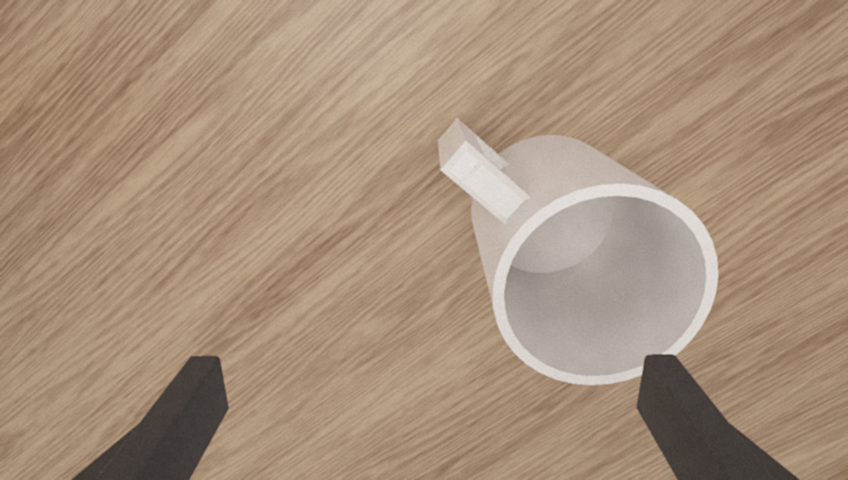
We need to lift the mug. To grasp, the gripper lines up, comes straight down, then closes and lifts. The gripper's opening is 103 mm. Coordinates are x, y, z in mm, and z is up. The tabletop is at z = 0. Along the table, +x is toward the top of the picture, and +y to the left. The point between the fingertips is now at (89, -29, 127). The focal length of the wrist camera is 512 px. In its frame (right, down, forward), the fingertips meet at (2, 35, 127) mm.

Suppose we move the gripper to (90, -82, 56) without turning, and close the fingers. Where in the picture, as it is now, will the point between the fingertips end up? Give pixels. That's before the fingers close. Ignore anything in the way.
(571, 263)

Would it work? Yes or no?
Yes

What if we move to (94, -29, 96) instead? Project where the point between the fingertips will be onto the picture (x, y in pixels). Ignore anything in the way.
(430, 304)

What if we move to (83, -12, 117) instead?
(368, 378)

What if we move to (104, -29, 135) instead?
(431, 347)

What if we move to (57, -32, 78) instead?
(438, 372)

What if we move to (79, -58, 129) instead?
(545, 422)

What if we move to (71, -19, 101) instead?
(398, 379)

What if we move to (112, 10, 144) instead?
(239, 334)

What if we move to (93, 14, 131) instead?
(249, 376)
